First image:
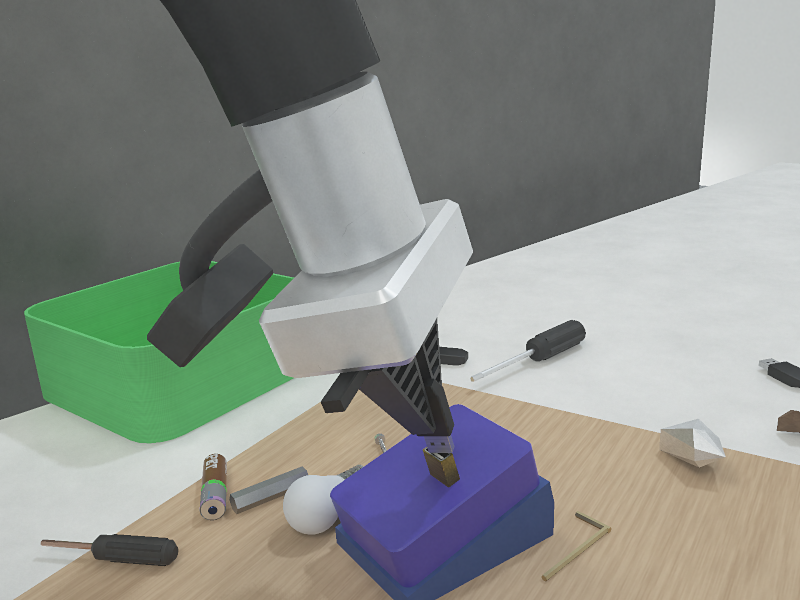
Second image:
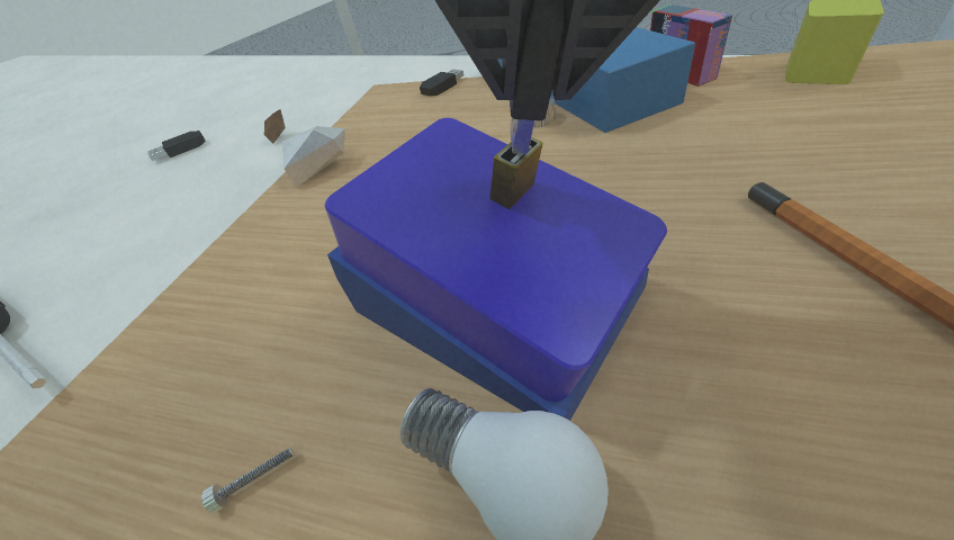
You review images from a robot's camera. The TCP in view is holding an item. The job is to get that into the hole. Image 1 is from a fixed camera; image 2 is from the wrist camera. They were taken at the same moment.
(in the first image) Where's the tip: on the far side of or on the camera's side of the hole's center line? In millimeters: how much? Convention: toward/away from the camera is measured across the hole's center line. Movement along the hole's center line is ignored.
1.0 mm to the camera's side
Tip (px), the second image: [518, 141]
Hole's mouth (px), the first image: [437, 451]
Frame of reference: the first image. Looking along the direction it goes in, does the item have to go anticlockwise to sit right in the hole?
No
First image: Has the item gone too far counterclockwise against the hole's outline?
Yes
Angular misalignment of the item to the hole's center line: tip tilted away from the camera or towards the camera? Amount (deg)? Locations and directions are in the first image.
1 deg away
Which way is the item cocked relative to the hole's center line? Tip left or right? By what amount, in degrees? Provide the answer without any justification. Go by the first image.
0 deg
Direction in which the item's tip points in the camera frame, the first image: [0.26, 0.85, 0.46]
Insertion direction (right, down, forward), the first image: [0.26, 0.85, 0.45]
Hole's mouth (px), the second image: [519, 149]
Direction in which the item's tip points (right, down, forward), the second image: [-0.07, 0.60, 0.80]
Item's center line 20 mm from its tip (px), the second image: [530, 72]
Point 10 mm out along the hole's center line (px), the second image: [524, 118]
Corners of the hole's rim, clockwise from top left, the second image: [499, 157], [523, 136], [538, 143], [514, 164]
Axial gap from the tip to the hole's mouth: 1.2 mm
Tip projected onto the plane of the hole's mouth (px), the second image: [518, 144]
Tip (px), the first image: [441, 449]
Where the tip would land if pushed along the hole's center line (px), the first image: [442, 451]
